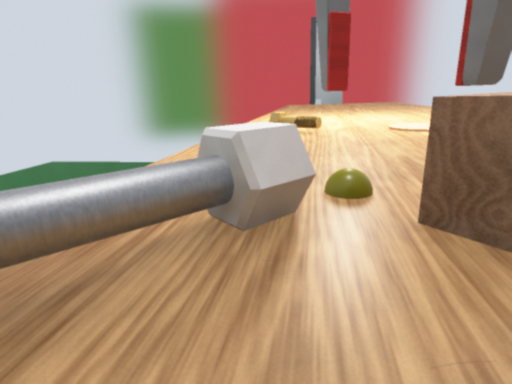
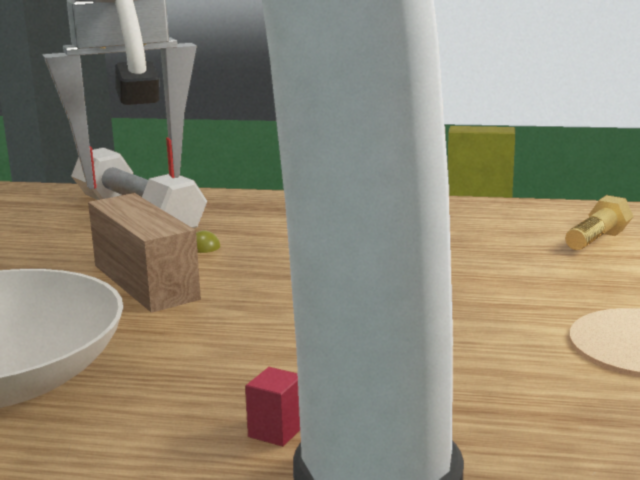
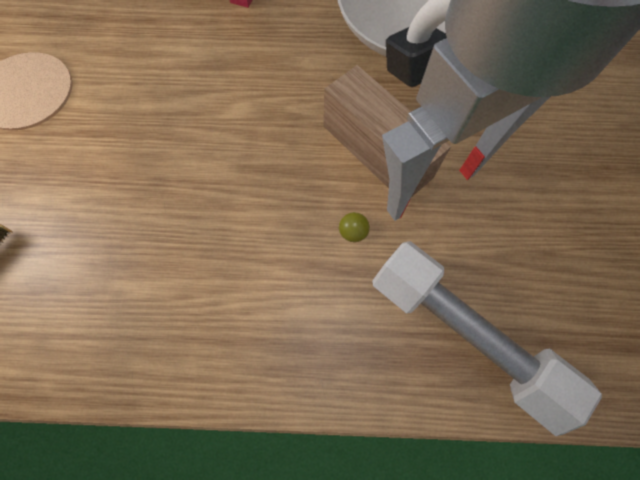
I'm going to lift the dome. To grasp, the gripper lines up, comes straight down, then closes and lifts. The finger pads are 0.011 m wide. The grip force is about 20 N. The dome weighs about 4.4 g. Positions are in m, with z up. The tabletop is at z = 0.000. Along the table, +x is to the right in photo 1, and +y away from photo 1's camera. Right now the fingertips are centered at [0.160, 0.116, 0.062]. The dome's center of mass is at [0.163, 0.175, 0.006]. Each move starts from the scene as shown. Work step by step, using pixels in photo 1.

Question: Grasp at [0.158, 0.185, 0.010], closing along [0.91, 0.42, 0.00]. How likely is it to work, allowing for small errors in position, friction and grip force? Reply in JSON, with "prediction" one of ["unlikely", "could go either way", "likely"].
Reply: Open fingertips: [294, 180] and [376, 166]
Their height above the table: 0.010 m
Way in: clear.
The fingers overlap it by 0.004 m from their tips.
They meet a corner or a slope.
That's too steep for friction to hold.
Answer: {"prediction": "unlikely"}

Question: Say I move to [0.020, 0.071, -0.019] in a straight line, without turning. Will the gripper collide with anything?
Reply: Path of the gripper's tip: [388, 88] to [24, 339]
Height above the table: 0.062 m to -0.019 m
After 0.031 m, a finger hits the dumbbell at [277, 125].
Answer: Yes

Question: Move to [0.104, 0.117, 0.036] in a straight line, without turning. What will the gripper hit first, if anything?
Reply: Path of the gripper's tip: [388, 88] to [255, 156]
Height above the table: 0.062 m to 0.036 m
After 0.037 m, a finger hits the dumbbell at [262, 124].
Answer: The dumbbell
